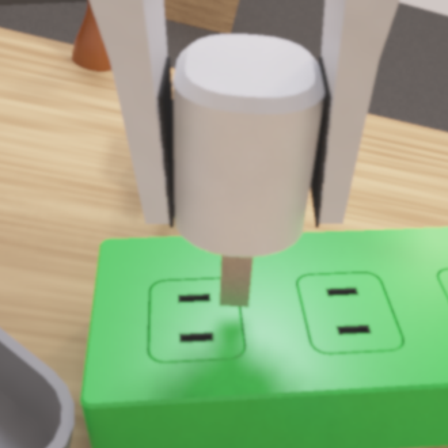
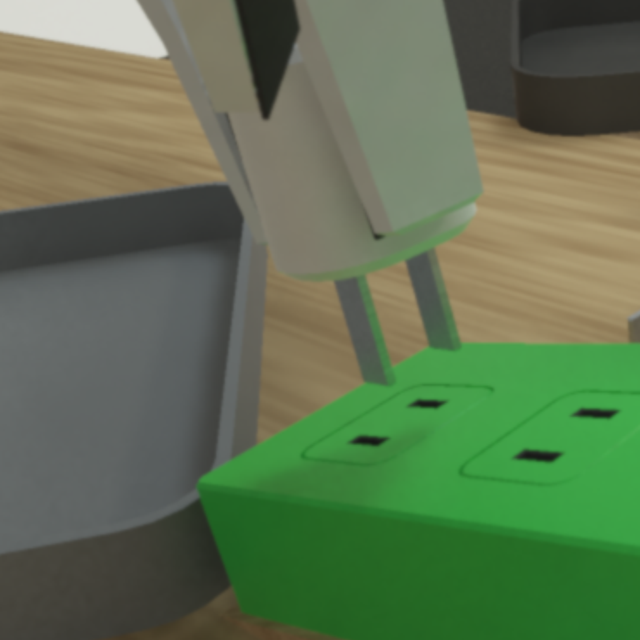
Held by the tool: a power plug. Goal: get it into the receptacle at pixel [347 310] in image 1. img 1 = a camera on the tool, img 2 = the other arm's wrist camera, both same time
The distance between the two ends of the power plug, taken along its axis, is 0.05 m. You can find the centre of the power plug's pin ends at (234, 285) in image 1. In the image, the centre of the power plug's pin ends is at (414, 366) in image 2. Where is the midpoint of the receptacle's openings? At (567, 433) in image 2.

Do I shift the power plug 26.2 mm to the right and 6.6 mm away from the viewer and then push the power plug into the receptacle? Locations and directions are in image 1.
Not yet. Turn the power plug 5 degrees anticlockwise, as seen from its tail end. Then make that move, and guide it straight in.
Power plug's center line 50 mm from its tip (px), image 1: (250, 64)
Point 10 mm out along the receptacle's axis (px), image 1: (353, 278)
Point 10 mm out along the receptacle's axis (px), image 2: (547, 367)
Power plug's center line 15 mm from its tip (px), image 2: (387, 272)
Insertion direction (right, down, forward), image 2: [0.26, 0.94, 0.20]
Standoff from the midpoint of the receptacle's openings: 9.9 mm
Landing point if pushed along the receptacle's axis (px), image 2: (433, 426)
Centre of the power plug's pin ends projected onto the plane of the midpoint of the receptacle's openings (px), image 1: (233, 317)
